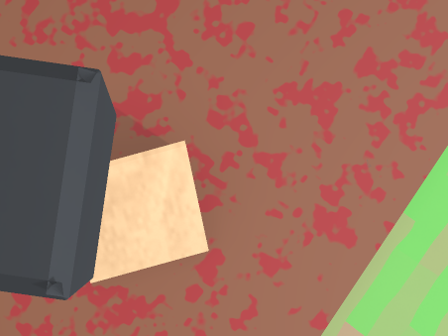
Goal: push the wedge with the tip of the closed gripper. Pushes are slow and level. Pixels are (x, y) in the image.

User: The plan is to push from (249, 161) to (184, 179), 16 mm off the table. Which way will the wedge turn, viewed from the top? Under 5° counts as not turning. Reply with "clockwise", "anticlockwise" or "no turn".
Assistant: no turn
